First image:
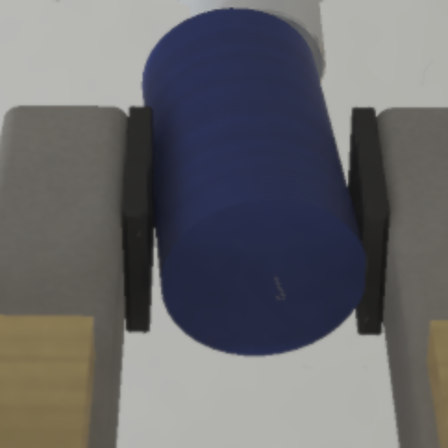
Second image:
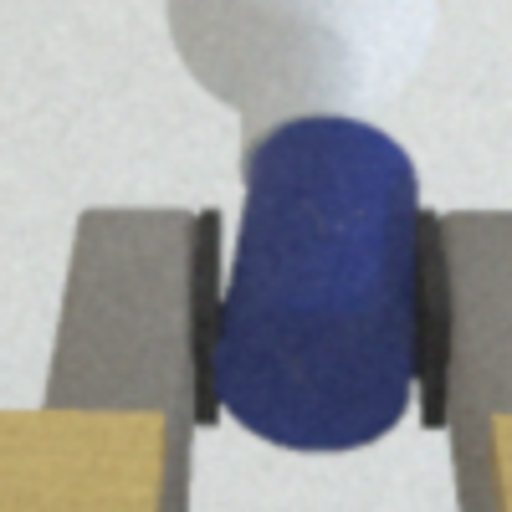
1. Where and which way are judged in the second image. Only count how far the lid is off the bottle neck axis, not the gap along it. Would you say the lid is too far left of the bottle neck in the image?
No

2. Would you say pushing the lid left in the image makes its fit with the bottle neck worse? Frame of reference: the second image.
No

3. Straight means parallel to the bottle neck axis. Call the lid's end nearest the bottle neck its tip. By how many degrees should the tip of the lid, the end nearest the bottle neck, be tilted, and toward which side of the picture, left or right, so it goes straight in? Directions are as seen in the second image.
5° to the left

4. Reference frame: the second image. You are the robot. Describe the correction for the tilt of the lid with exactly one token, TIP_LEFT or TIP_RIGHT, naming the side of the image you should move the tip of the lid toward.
TIP_LEFT

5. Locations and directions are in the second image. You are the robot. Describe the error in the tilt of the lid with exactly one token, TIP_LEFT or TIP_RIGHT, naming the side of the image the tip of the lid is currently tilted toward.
TIP_RIGHT
